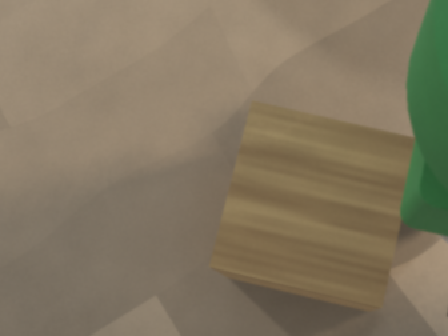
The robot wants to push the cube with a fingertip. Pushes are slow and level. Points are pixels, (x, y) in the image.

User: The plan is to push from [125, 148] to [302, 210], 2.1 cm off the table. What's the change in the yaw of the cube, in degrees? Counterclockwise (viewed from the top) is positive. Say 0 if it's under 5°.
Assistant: 0
